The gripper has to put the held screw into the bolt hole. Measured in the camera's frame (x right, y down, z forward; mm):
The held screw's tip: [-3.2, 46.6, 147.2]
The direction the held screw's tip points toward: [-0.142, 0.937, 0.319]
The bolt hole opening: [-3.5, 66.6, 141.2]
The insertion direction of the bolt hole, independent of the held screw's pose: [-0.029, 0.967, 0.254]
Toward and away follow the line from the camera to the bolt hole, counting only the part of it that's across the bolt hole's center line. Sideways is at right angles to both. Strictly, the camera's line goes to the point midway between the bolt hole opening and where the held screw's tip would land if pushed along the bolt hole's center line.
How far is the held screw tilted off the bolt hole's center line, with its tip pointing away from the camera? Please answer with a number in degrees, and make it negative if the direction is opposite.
4
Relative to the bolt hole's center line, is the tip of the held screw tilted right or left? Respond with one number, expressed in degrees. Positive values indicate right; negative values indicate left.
-7
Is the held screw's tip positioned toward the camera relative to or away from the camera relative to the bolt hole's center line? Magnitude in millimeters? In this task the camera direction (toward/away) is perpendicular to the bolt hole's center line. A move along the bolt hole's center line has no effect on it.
10.8 mm away
